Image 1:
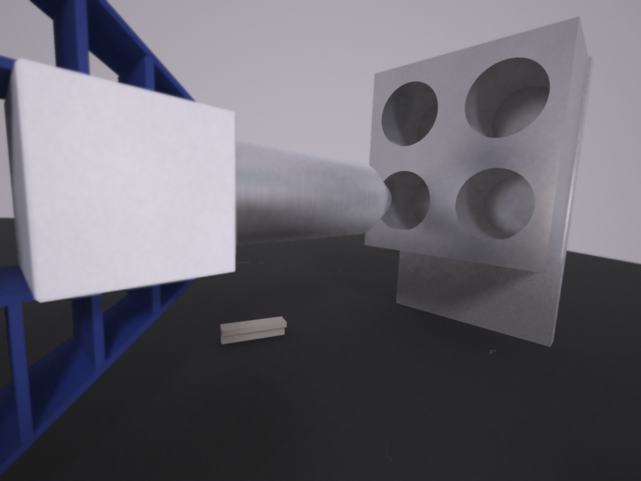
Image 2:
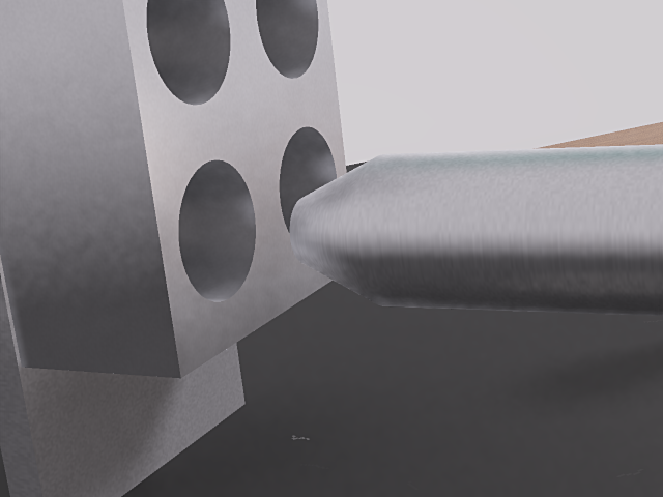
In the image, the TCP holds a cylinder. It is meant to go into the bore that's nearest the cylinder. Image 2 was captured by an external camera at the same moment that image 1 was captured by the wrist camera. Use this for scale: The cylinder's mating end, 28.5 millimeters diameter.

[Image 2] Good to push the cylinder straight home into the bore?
Yes. It's lined up and straight, so guide it straight in.
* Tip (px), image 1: [378, 200]
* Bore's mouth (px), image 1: [401, 201]
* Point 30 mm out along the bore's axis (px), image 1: [365, 199]
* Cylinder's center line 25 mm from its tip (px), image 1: [341, 198]
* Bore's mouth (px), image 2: [219, 230]
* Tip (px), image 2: [306, 230]
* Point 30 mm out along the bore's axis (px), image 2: [352, 230]
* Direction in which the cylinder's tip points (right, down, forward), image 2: [-0.89, -0.01, 0.46]
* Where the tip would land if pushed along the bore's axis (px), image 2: [219, 230]
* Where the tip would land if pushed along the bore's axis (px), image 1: [401, 200]
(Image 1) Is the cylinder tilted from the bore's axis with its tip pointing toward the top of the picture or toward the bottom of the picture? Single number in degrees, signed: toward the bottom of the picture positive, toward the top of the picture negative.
0
